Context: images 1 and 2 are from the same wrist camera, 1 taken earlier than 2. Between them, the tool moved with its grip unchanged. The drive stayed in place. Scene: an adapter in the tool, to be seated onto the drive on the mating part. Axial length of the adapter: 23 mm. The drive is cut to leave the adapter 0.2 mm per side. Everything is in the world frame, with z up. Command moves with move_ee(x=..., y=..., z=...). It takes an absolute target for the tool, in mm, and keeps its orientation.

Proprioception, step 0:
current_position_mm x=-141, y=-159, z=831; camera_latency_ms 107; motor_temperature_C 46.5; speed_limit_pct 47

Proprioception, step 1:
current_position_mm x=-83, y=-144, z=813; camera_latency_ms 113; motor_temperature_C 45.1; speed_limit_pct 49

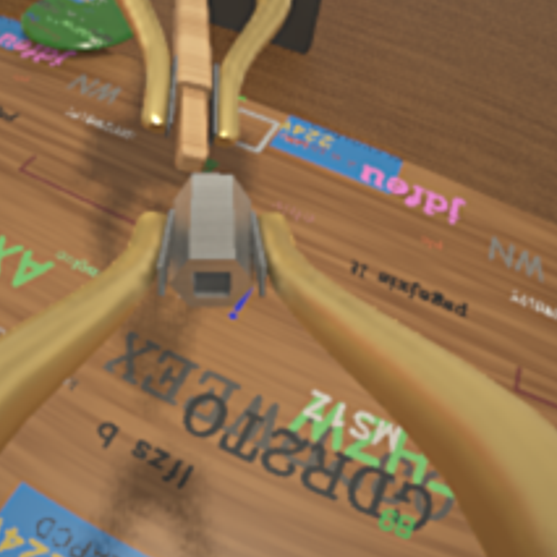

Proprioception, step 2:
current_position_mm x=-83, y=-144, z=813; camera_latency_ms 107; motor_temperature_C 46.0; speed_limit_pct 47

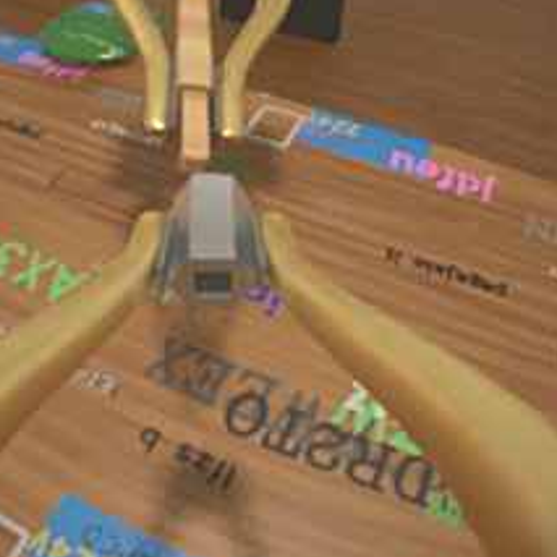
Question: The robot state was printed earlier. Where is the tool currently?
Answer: x=-83, y=-144, z=813
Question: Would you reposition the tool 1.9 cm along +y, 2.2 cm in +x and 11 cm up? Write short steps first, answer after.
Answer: Now at x=-83, y=-144, z=813
Move by x=22, y=19, z=110
x: -83 + 22 = -61
y: -144 + 19 = -125
z: 813 + 110 = 923
Answer: move_ee(x=-61, y=-125, z=923)
